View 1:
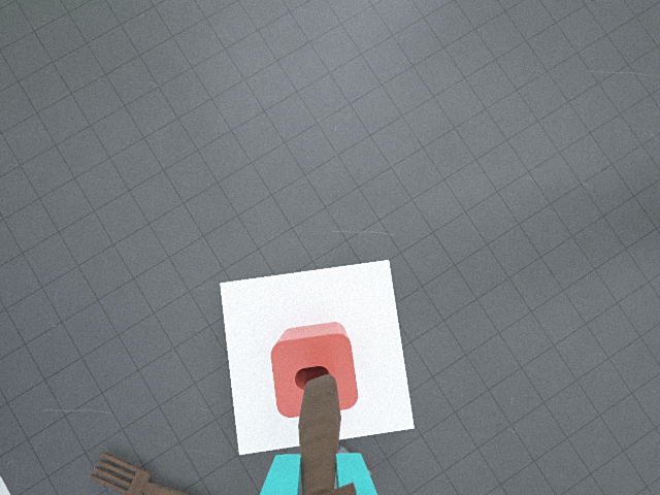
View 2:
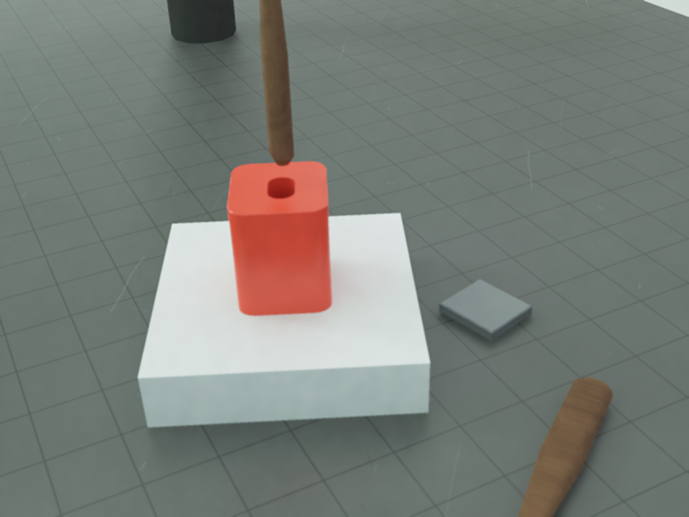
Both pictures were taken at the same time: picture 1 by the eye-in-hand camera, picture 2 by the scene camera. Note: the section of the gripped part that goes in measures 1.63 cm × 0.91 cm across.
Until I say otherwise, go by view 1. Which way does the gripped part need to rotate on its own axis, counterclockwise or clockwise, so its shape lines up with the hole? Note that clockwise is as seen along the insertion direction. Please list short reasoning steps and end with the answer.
Across its leading end, its midline runs from (311, 387) to (329, 380)
Matched to the hole, that would run from (310, 385) to (330, 382)
So it's rolled about 12° counterclockwise
Final answer: clockwise
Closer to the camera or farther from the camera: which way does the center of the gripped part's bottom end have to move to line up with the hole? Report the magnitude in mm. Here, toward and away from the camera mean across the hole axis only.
0.0 mm
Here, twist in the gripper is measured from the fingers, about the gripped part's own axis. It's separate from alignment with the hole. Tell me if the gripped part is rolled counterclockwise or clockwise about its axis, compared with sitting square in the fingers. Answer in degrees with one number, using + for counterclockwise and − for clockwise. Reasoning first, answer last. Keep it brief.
Across its leading end, its midline runs from (311, 387) to (329, 380)
Square in the fingers, that would run from (310, 384) to (330, 384)
So it's rolled about 20° counterclockwise
Final answer: 20
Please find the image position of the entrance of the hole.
(312, 377)
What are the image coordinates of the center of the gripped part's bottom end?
(320, 384)
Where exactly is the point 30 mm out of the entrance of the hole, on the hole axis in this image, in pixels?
(310, 397)
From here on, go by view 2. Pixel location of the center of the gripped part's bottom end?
(281, 160)
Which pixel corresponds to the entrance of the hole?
(281, 187)
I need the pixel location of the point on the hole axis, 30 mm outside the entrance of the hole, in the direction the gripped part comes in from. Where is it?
(276, 119)
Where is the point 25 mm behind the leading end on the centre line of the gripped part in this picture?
(277, 102)
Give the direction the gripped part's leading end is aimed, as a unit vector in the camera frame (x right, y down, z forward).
[0.03, 0.84, 0.54]
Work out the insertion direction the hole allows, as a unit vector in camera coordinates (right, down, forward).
[0.03, 0.84, 0.54]
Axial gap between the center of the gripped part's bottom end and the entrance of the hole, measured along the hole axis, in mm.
10.0 mm
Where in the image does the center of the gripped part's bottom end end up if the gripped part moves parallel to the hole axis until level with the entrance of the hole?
(283, 182)
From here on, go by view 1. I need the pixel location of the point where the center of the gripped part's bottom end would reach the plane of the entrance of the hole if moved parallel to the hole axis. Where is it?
(320, 378)
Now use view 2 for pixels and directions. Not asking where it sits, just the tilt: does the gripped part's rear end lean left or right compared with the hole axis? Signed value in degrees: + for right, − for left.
0
